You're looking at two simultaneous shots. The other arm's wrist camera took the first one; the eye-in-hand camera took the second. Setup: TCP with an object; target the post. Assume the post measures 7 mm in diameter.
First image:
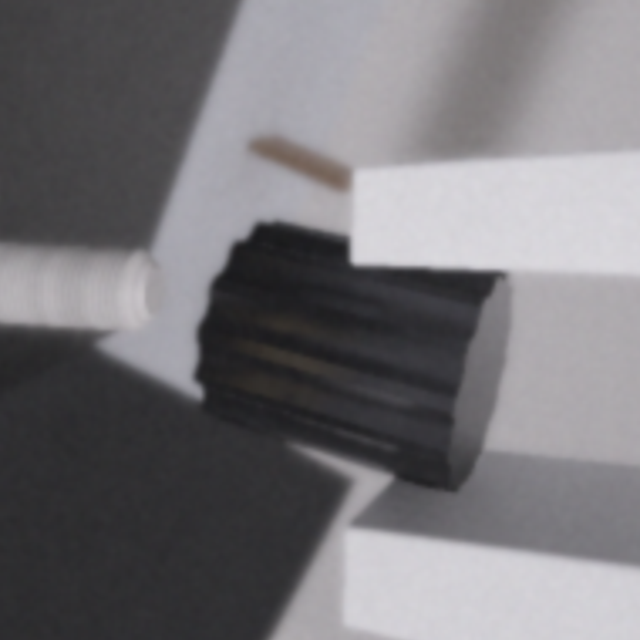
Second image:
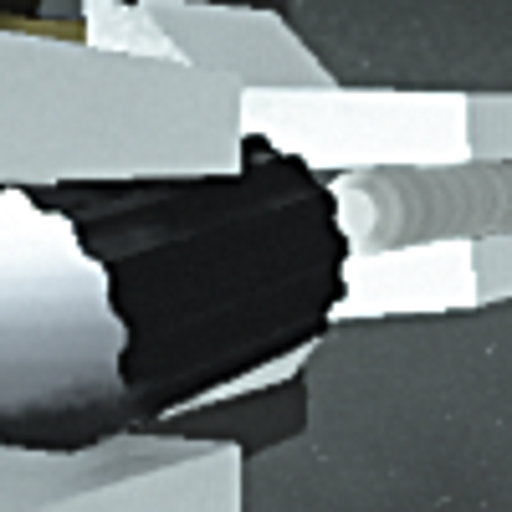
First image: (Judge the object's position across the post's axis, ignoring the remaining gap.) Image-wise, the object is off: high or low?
Low
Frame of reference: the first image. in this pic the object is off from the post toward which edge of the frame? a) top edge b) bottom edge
b
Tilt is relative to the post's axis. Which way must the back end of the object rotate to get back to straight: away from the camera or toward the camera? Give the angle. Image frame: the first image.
Away from the camera, 7°
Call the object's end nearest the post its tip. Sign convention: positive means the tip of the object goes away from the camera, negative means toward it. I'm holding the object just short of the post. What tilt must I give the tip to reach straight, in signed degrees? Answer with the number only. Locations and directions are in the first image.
-7
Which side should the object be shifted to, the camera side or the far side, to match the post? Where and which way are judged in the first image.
The far side, 2 mm.
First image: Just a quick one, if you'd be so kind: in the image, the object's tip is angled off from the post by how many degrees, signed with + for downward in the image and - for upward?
-10°
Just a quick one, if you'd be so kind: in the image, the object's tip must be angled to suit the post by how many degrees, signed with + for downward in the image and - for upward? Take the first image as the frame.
+10°
